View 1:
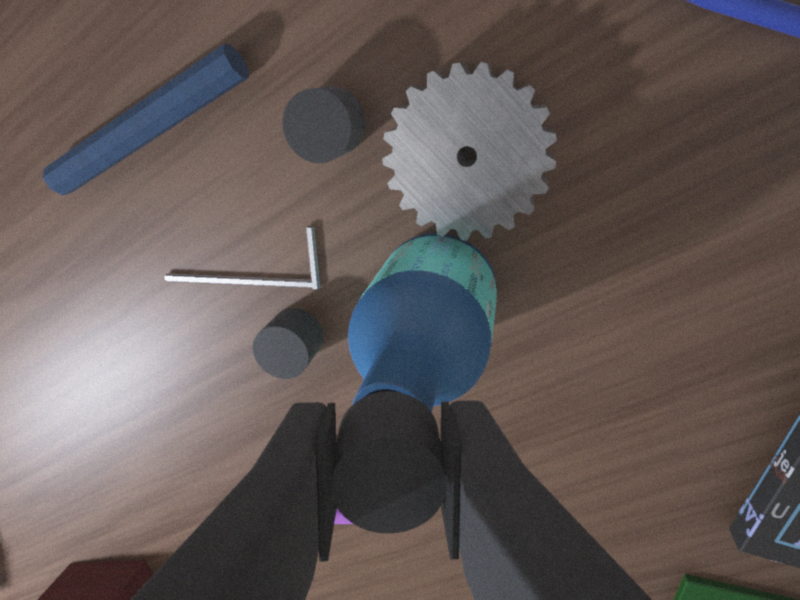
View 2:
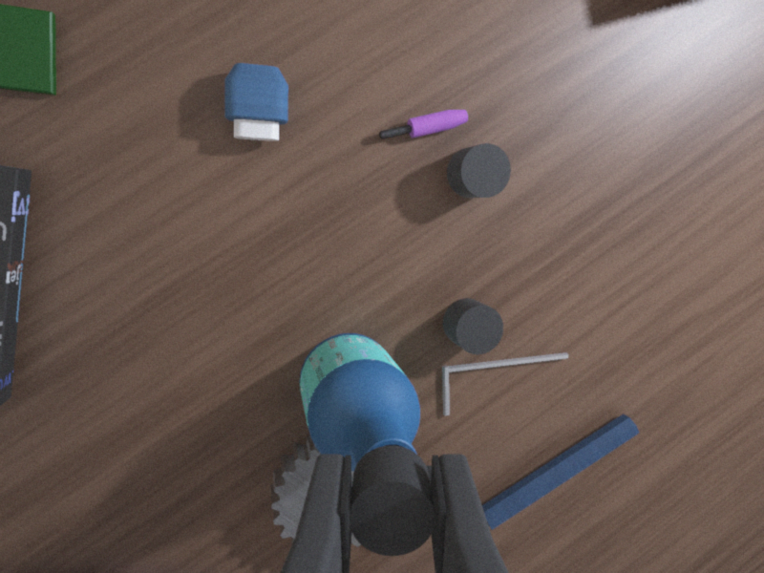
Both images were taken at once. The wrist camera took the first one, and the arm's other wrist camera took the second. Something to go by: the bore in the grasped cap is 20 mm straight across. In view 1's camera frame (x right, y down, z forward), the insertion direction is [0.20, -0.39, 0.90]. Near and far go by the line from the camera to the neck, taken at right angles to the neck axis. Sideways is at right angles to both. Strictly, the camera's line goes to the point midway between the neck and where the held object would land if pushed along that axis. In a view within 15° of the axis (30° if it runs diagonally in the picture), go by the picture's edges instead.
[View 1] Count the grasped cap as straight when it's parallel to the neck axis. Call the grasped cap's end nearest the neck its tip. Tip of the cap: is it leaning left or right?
Left.
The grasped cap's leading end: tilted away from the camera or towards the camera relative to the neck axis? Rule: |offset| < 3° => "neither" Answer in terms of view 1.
away
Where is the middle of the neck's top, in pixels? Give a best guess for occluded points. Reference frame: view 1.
(389, 417)
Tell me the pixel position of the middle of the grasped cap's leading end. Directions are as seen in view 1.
(388, 435)
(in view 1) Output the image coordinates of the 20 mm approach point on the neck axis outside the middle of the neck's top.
(367, 473)
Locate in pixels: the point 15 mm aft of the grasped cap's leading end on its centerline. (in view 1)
(388, 477)
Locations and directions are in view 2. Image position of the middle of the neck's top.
(389, 467)
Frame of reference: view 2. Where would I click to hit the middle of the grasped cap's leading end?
(390, 479)
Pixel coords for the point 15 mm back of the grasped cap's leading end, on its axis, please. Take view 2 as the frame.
(391, 512)
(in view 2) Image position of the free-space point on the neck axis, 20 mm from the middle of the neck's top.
(407, 504)
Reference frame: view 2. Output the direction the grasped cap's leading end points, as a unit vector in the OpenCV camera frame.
[0.00, -0.23, 0.97]
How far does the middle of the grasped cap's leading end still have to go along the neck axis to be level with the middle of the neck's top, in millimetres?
6.6 mm
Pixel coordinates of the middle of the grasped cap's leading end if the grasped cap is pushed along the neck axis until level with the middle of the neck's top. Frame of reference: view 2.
(385, 468)
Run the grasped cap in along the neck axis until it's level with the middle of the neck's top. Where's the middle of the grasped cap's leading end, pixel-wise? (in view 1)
(394, 418)
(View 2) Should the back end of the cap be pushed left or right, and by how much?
Right, 13°
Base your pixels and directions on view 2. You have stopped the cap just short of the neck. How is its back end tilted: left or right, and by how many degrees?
Left, 13°
